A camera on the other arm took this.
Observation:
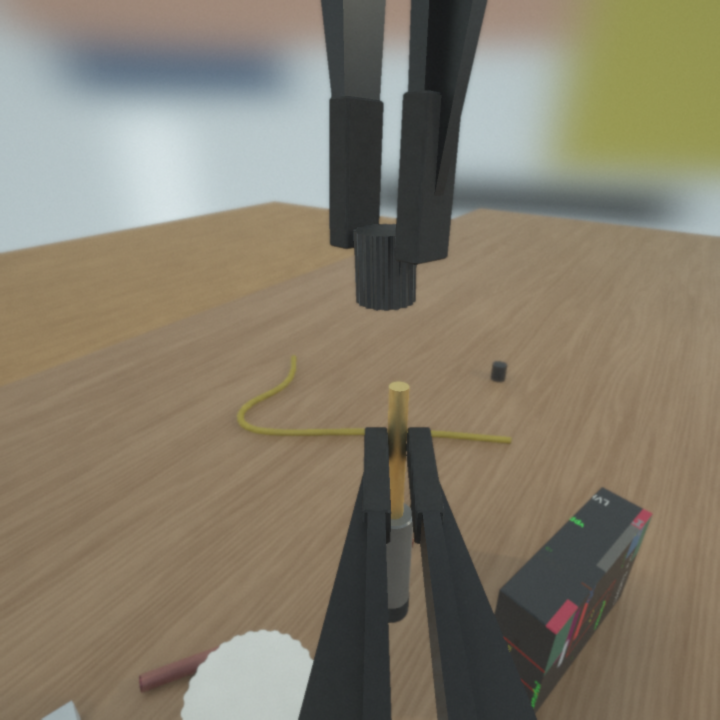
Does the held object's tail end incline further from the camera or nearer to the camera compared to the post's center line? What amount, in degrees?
1.8° nearer
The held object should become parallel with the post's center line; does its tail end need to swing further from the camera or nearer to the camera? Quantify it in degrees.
1.8° further
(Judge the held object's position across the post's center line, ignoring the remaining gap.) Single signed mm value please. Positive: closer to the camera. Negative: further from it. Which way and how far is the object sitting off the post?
5.2
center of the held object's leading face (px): [385, 300]
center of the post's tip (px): [399, 386]
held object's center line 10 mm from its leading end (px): [385, 263]
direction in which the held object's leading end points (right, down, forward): [0.02, 0.89, 0.45]
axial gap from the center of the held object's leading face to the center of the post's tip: 28.3 mm
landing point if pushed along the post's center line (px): [383, 394]
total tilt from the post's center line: 2.4°
